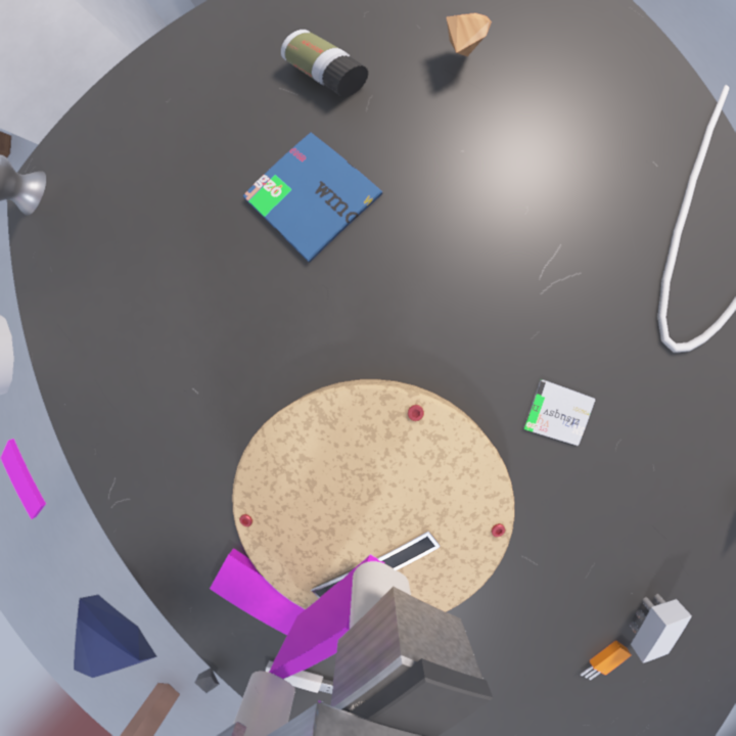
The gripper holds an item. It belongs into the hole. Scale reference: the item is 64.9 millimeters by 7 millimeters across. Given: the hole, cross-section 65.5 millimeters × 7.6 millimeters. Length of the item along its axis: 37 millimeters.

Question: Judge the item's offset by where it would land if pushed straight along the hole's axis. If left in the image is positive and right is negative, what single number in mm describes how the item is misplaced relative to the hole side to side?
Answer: +14.0 mm
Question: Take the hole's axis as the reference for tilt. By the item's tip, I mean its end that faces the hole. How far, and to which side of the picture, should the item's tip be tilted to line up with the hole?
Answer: 6° to the left
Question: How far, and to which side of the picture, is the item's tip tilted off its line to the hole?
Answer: 6° to the right
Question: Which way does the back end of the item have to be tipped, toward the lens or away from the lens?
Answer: Toward the lens
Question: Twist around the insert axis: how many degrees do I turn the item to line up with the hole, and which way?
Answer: 19°, clockwise
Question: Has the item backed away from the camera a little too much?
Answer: Yes
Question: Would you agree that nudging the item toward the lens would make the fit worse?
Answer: No
